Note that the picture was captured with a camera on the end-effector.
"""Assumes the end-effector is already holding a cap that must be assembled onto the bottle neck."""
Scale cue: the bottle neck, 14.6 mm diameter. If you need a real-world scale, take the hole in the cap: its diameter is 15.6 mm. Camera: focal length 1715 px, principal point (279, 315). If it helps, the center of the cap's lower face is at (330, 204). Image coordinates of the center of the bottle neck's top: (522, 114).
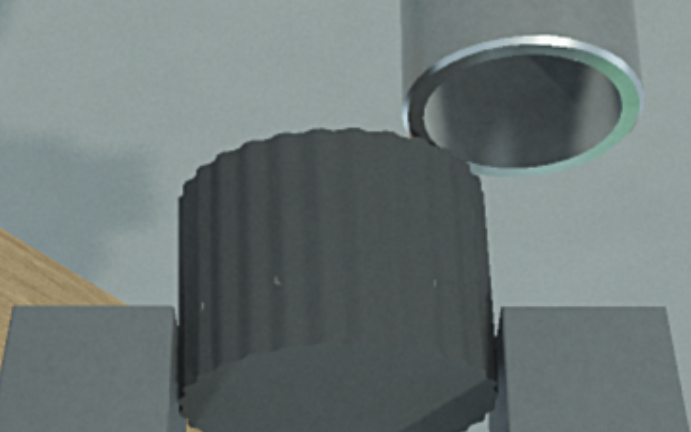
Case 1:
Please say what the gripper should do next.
Tilt the cap's back end 4.7 degrees to the near side, pivoting on its leading end. Move the cap 1.19 cm right and 0.45 cm to the near side. Then guide it straight on.
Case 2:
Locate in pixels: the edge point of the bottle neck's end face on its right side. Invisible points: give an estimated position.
(643, 109)
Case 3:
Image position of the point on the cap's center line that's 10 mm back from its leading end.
(336, 351)
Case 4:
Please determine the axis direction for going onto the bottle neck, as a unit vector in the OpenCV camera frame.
[0.02, -0.88, 0.48]
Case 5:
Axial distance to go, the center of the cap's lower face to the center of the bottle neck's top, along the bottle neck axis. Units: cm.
0.32 cm
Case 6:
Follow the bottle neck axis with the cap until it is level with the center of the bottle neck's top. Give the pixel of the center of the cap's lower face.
(330, 162)
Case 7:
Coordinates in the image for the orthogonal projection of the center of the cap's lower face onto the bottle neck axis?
(525, 157)
